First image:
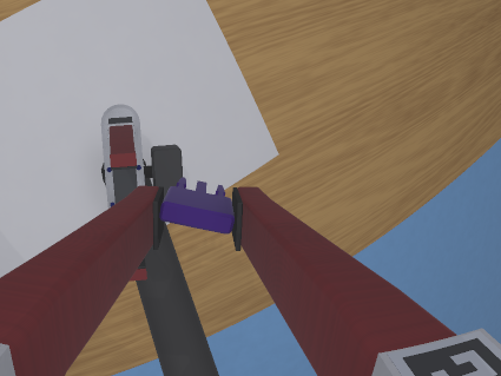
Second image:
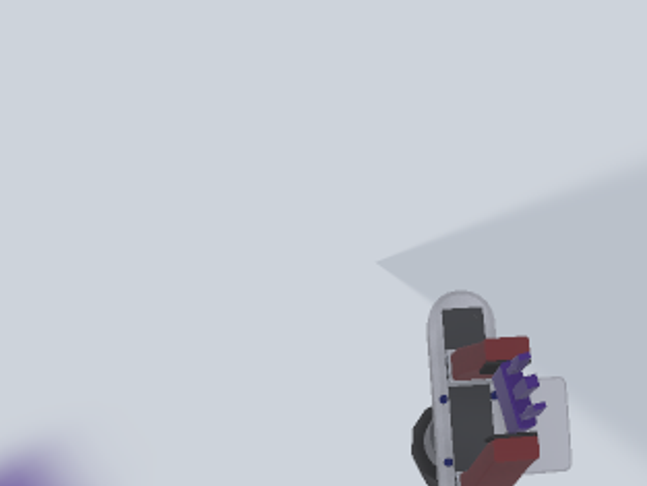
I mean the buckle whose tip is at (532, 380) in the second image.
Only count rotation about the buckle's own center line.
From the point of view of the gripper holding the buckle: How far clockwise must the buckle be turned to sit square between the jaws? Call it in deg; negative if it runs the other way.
-11

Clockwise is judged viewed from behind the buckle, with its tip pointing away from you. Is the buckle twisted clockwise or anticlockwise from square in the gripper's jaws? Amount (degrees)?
Clockwise, 11°
